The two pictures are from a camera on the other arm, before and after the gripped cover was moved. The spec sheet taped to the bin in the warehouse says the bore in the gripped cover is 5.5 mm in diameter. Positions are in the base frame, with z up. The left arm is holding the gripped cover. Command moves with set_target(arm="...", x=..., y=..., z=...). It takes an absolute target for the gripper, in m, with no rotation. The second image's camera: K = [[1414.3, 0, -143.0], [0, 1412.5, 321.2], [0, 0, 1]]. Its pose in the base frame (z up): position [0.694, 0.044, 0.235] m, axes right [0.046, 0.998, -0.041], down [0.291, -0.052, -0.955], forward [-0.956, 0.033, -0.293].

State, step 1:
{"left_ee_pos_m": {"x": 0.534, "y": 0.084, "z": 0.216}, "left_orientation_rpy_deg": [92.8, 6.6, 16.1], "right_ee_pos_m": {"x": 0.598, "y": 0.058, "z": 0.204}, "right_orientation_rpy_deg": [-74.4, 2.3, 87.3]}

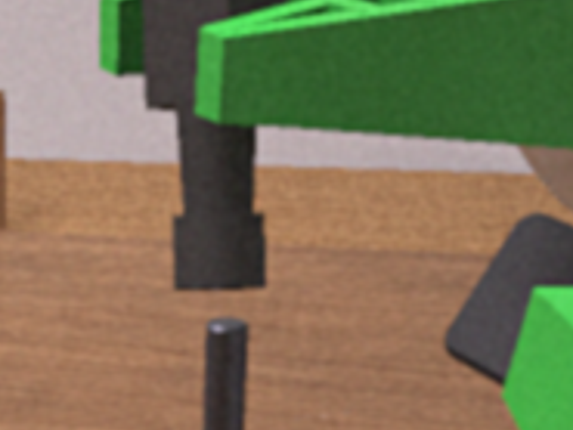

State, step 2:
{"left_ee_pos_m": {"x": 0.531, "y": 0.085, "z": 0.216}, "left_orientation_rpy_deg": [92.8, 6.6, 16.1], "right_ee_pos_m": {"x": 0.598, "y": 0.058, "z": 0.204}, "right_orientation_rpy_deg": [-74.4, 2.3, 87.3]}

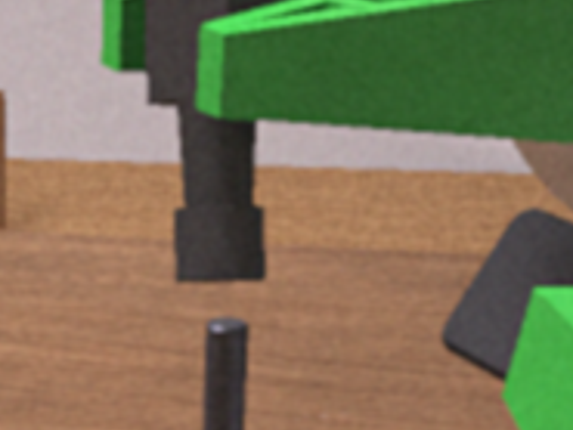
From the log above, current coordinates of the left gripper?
{"x": 0.531, "y": 0.085, "z": 0.216}
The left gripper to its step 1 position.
set_target(arm="left", x=0.534, y=0.084, z=0.216)
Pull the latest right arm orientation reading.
[-74.4, 2.3, 87.3]
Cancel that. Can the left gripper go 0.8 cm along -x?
set_target(arm="left", x=0.523, y=0.085, z=0.216)
